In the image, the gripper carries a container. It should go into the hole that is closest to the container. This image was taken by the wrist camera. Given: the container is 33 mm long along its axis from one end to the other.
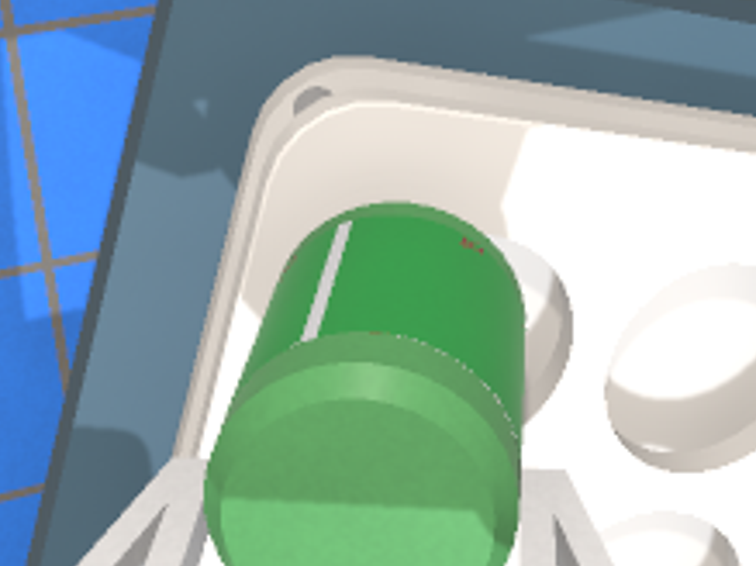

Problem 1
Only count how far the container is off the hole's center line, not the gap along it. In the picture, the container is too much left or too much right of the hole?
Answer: Too much left
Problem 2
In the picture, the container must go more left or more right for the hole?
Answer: More right
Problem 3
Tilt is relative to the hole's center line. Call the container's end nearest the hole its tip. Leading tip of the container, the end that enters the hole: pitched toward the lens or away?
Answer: Away
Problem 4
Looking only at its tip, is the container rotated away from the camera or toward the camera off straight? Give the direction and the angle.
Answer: Away from the camera, 7.2°
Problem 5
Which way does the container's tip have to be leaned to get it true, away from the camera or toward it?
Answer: Toward
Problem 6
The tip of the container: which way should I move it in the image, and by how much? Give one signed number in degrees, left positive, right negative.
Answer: 17.2°
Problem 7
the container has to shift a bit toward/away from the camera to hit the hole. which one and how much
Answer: away, 10.4 mm
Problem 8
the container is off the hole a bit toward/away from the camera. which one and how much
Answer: toward, 10.4 mm
